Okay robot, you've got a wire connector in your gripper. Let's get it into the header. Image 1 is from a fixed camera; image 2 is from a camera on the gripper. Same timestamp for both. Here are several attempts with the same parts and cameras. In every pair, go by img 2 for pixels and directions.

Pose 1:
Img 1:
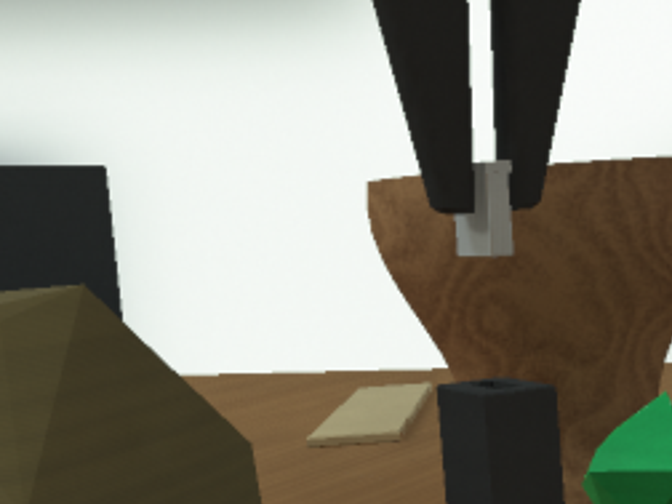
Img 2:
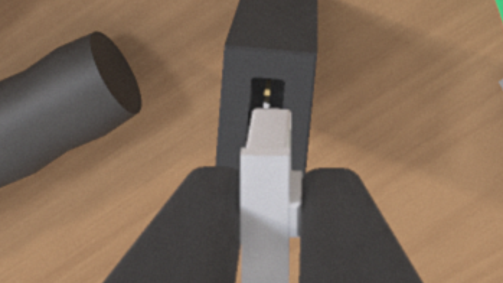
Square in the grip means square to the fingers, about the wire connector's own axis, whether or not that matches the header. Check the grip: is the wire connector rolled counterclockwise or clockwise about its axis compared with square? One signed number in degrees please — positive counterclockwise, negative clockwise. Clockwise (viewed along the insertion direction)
0
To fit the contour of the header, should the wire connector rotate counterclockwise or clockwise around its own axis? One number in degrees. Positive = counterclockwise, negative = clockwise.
-5
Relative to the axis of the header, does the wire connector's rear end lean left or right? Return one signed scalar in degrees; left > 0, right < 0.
0
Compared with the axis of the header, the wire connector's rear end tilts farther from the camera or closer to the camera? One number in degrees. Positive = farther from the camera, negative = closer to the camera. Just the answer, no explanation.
0
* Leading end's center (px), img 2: (272, 159)
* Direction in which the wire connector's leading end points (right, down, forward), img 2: [0.01, -0.19, 0.98]

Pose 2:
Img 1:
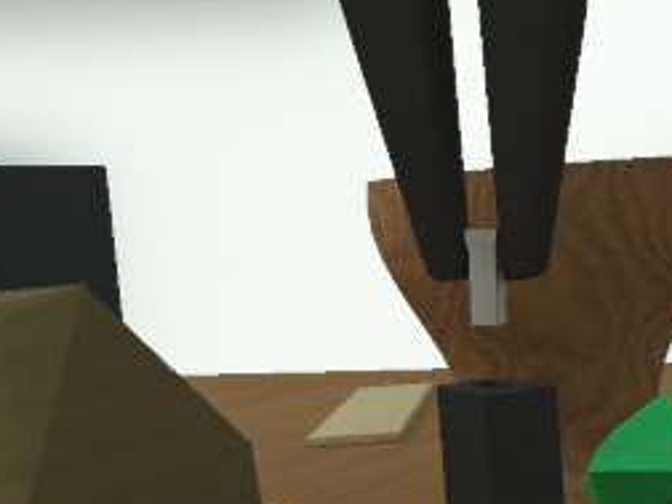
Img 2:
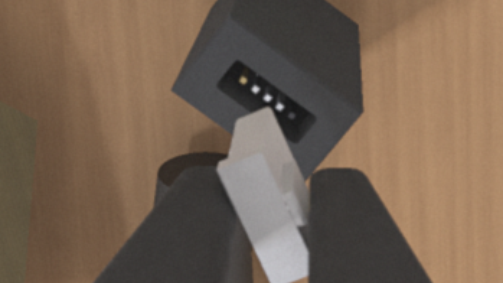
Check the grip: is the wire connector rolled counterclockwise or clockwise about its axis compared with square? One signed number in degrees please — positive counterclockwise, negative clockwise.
24
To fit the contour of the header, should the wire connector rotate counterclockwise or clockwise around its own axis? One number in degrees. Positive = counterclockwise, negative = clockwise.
29
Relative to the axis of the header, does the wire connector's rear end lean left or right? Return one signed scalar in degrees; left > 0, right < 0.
-1
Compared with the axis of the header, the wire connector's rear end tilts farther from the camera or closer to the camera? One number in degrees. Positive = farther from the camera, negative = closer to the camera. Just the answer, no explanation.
-2
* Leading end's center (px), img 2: (274, 159)
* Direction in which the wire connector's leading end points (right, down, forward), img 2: [0.01, -0.19, 0.98]

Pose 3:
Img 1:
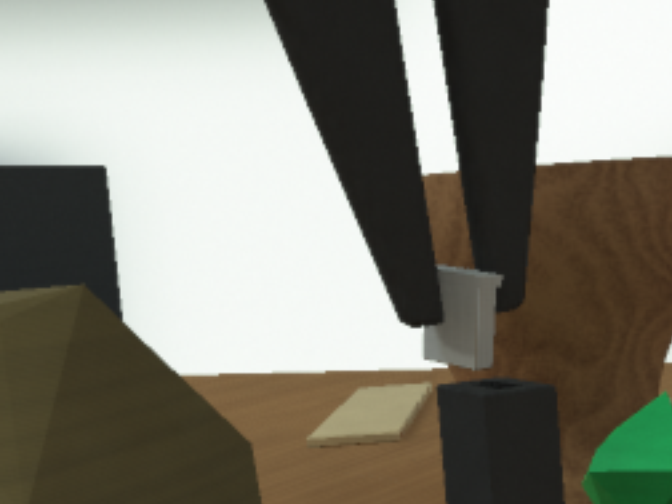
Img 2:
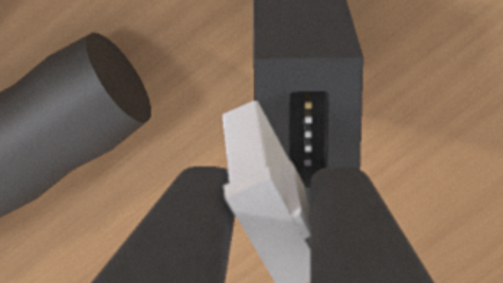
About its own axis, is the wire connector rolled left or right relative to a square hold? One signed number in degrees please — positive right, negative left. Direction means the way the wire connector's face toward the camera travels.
-23
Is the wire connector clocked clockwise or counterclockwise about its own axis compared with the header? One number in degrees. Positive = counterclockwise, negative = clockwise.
24
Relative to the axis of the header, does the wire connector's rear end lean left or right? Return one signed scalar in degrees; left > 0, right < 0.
-4
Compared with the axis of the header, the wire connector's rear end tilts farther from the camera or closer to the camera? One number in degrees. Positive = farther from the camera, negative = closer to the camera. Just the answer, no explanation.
8
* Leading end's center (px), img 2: (261, 146)
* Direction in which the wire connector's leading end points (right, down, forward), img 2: [-0.14, -0.41, 0.90]
